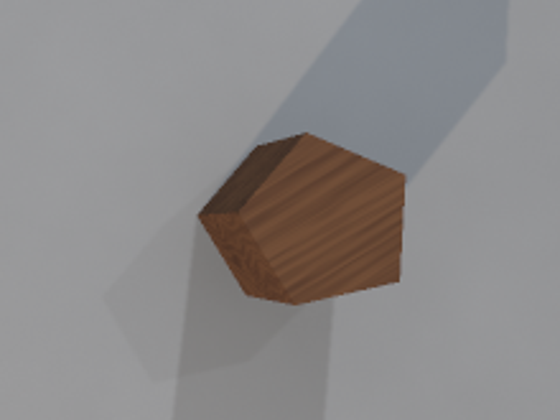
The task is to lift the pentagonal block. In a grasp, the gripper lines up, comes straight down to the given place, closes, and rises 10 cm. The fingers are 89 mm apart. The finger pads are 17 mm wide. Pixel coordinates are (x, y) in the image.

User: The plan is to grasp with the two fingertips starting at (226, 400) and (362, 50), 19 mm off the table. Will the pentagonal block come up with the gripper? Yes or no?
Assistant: Yes
